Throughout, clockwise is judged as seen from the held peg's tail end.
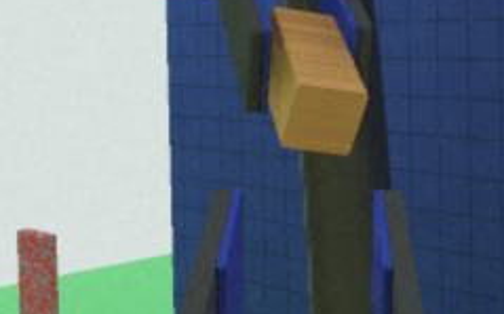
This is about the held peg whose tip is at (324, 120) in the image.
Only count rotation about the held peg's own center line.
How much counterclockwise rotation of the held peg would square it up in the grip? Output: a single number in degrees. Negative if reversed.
-11

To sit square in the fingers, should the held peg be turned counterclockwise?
no
